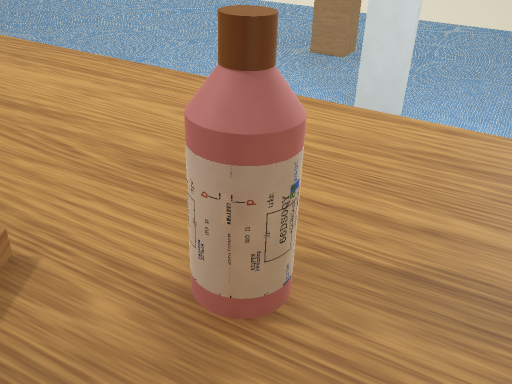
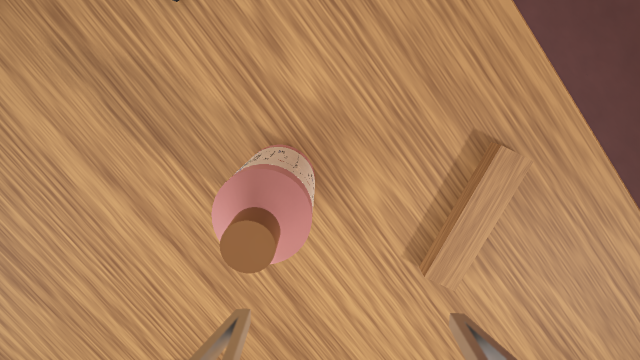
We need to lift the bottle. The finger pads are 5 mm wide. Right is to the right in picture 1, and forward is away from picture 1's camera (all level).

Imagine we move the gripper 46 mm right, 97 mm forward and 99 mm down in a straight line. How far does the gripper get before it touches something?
All the way
